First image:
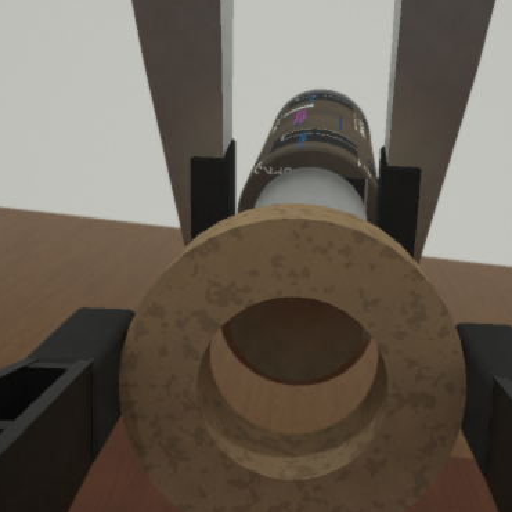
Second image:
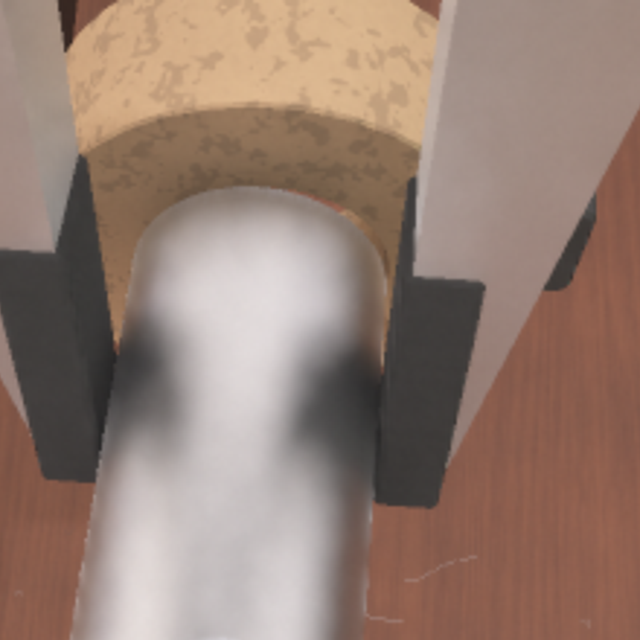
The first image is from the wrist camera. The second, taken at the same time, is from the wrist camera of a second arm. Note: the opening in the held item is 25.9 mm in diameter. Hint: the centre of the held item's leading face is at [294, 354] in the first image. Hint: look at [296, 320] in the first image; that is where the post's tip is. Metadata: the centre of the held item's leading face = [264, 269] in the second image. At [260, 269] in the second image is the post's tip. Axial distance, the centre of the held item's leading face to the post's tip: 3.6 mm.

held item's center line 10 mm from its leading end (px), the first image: [293, 377]

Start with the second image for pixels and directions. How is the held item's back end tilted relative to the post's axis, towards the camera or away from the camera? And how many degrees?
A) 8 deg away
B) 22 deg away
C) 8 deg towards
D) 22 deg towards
C
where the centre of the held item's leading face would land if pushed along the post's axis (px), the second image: [260, 297]
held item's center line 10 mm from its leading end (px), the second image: [268, 185]
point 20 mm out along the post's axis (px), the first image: [287, 385]
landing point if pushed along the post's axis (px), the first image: [295, 343]

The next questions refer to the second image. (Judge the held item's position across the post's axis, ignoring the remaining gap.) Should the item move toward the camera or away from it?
toward
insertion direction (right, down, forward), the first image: [0.05, -0.28, 0.96]
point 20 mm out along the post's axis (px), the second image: [278, 121]

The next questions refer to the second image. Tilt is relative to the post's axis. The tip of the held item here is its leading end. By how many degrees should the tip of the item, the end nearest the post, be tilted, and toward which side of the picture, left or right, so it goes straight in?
3° to the left

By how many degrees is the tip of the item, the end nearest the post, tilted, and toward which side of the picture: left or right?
3° to the right
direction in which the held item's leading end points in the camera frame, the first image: [0.00, -0.14, 0.99]
